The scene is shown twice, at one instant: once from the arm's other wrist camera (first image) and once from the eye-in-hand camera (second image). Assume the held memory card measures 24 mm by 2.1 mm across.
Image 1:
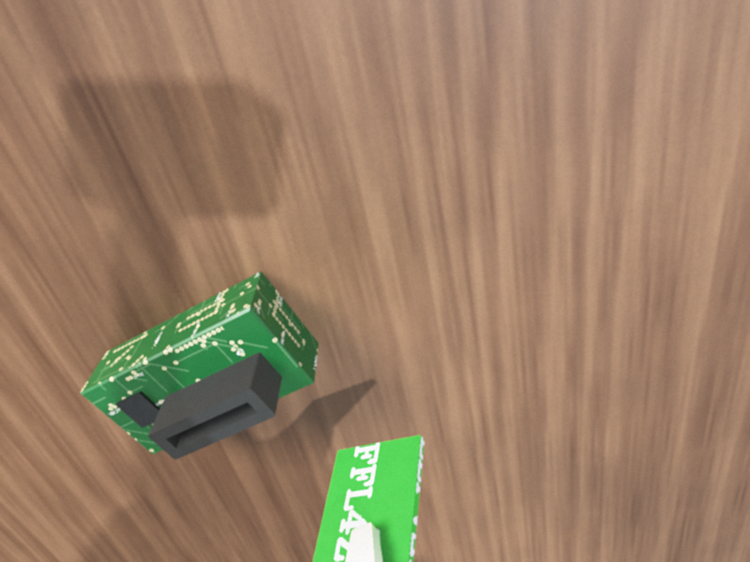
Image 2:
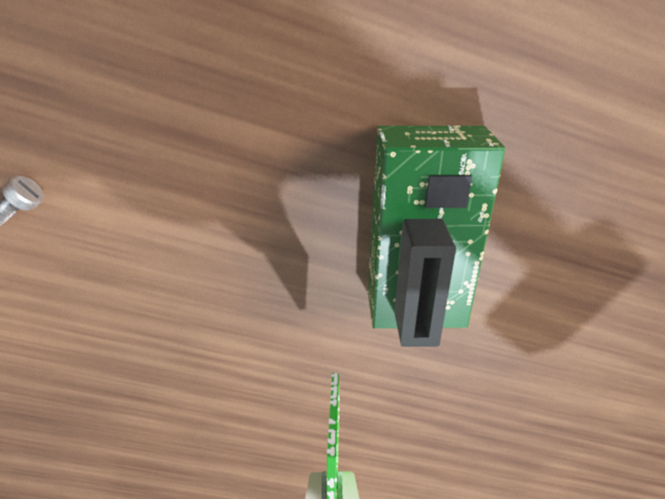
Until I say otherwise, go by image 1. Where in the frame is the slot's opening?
(210,426)

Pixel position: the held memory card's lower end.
(379,444)

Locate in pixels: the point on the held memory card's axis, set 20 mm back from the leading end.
(367,523)

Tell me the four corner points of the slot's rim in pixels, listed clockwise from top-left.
(165,439), (247,402), (257,412), (176,448)

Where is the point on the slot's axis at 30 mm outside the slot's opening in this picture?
(175,536)

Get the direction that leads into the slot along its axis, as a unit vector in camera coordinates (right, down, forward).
[-0.02, -0.53, 0.85]

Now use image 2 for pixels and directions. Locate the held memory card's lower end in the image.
(335,408)

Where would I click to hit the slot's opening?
(426,300)

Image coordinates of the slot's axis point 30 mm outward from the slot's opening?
(454,391)

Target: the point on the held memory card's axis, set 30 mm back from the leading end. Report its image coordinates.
(331,492)

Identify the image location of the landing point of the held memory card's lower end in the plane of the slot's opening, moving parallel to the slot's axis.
(334,396)

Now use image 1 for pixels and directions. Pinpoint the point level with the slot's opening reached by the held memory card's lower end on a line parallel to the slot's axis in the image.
(379,431)

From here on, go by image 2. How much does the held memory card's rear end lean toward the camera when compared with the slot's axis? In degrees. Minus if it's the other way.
+13

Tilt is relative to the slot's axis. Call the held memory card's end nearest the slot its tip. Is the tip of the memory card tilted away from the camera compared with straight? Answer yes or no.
yes

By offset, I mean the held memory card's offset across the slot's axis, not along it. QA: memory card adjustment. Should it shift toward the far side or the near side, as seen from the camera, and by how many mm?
Near side, 31.9 mm

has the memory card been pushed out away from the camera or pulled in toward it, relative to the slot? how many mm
pushed out away from the camera, 31.9 mm

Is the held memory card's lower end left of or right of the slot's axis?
Left

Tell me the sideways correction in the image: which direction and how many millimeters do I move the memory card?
Right, 28.7 mm

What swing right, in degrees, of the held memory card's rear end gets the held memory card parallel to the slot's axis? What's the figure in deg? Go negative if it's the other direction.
+1

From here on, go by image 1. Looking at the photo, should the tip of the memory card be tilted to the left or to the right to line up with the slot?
To the left.

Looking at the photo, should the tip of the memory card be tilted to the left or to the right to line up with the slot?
To the left.
